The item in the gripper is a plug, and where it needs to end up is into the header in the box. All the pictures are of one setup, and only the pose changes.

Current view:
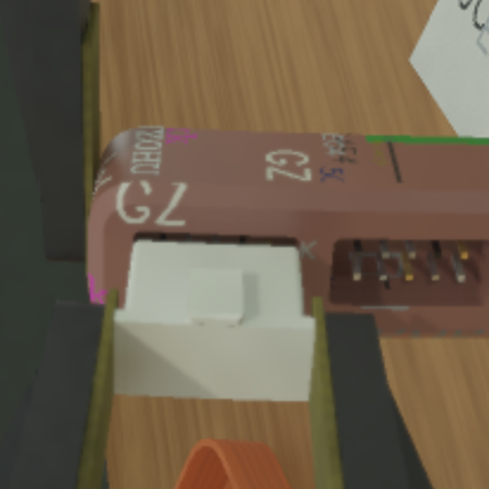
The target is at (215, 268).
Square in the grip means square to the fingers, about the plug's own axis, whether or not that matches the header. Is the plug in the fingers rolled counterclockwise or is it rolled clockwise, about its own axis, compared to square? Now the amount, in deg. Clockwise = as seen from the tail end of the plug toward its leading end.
0.0°

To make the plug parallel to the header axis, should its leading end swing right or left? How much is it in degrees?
0.0°

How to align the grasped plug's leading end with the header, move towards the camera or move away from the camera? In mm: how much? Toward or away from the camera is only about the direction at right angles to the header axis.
0 mm
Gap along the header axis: 2 mm

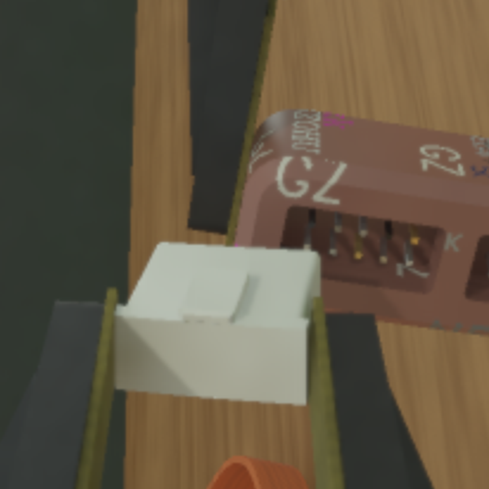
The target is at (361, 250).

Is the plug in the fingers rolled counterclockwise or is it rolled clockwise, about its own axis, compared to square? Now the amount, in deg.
Counterclockwise, 4.5°

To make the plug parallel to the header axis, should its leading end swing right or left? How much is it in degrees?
Left, 6.5°

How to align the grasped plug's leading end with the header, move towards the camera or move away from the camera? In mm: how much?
Towards, 1 mm
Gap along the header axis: 6 mm

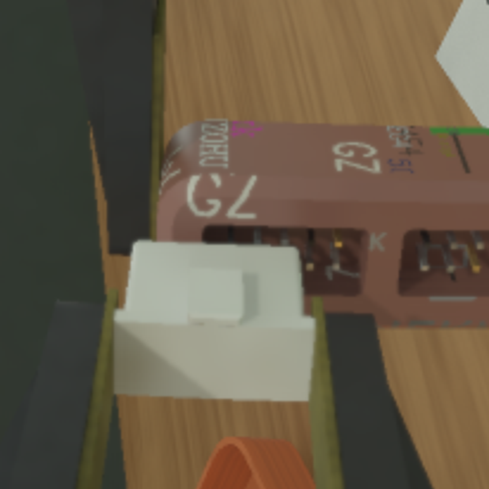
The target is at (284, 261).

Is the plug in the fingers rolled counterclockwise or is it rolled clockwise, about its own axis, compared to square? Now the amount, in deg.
0.0°

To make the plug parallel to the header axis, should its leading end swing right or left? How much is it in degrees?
0.0°

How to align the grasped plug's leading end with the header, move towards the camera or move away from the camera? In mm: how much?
Towards, 1 mm
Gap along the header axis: 1 mm

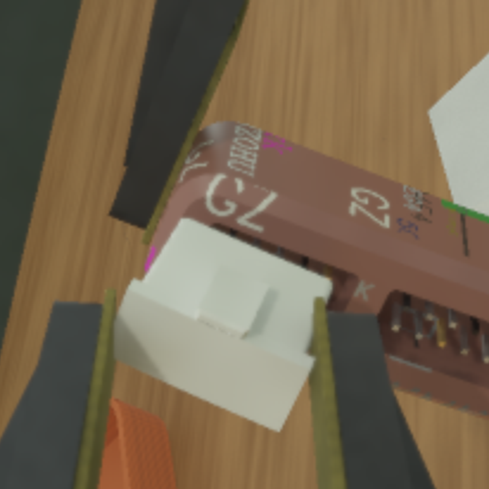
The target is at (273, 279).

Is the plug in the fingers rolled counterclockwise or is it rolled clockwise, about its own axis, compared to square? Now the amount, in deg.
Clockwise, 16.6°

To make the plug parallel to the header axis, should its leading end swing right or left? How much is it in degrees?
Left, 8.7°

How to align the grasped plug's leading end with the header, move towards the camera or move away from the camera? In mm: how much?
Away, 3 mm
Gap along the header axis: 6 mm

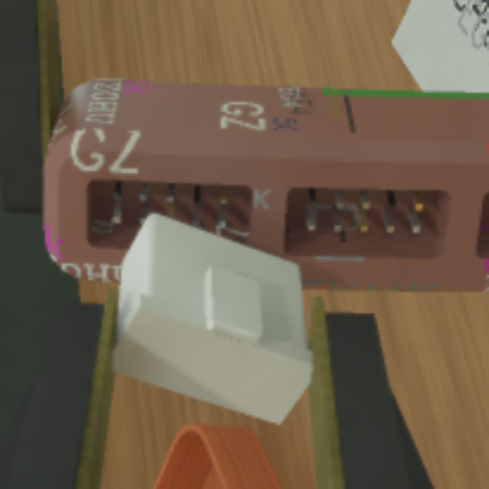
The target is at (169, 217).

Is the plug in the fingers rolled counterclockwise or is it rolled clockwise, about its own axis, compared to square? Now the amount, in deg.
Clockwise, 23.0°

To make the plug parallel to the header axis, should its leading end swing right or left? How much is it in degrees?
Right, 1.9°

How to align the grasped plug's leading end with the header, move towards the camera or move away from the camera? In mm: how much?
Towards, 3 mm
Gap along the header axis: 5 mm

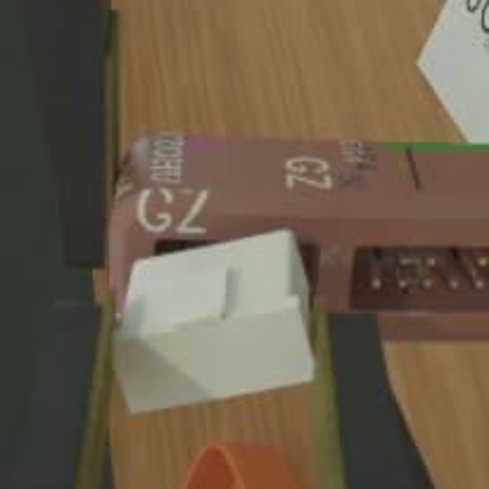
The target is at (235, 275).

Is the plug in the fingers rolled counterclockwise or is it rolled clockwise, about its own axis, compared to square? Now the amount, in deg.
Counterclockwise, 17.7°

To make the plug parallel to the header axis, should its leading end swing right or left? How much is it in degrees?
Left, 2.7°

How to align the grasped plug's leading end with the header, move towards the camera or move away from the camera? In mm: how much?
Away, 1 mm
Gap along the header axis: 2 mm

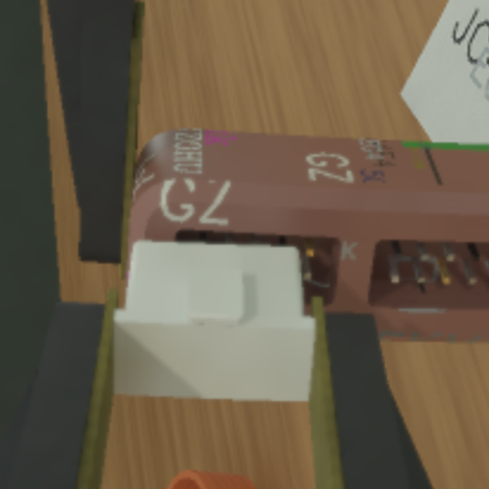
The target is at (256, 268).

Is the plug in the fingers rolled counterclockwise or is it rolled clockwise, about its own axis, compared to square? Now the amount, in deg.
0.0°

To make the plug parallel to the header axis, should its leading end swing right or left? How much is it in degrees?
Left, 1.3°
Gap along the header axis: 1 mm

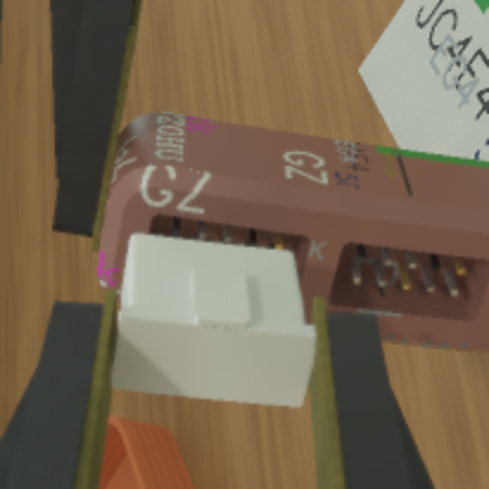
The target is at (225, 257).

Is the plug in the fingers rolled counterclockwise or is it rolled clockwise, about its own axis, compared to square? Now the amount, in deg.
Clockwise, 7.1°

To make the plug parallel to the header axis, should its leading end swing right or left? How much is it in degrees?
Right, 1.8°

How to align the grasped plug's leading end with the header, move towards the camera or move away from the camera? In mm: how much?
Away, 2 mm
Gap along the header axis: 6 mm
